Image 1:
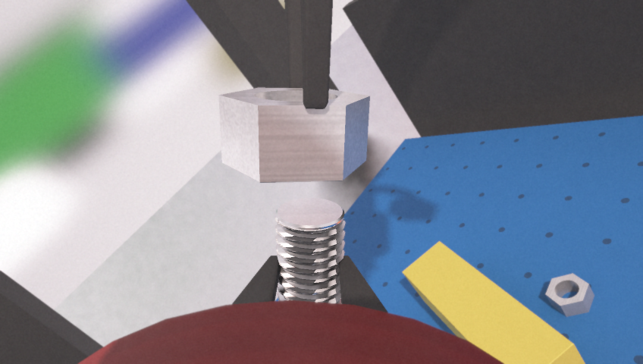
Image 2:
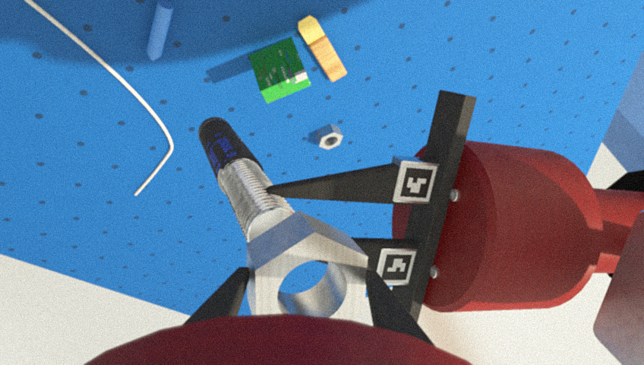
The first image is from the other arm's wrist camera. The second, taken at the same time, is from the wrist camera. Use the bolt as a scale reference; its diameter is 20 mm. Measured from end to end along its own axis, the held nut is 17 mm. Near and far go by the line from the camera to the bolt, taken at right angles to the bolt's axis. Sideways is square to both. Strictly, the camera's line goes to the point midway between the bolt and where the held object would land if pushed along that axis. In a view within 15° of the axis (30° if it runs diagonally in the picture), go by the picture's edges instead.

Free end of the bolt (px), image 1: [310, 210]
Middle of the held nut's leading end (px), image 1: [295, 162]
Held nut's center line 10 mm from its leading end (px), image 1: [296, 123]
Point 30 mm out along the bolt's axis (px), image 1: [309, 102]
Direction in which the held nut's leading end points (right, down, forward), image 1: [-0.02, 0.95, 0.32]
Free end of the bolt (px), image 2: [275, 234]
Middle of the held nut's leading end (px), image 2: [297, 265]
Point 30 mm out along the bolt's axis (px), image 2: [302, 278]
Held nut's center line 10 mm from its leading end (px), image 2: [306, 280]
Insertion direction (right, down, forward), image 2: [-0.34, -0.32, 0.89]
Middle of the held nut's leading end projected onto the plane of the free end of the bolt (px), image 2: [284, 243]
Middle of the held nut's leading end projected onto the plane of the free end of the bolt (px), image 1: [296, 216]
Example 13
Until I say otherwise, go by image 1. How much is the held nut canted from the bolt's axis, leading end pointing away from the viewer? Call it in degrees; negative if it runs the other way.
-2.5
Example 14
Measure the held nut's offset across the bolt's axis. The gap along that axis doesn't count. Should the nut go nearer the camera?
No
